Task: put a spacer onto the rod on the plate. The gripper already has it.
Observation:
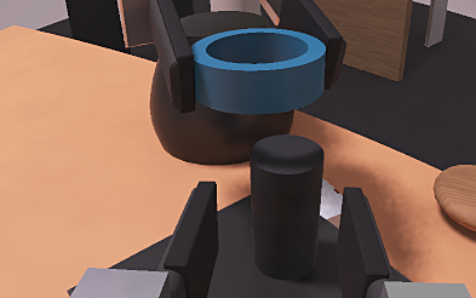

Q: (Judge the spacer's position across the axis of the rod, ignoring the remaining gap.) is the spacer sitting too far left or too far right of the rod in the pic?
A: too far left
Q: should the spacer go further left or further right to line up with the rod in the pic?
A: further right
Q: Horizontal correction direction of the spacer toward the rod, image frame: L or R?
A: R
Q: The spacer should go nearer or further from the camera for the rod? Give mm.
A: Nearer, 16 mm.
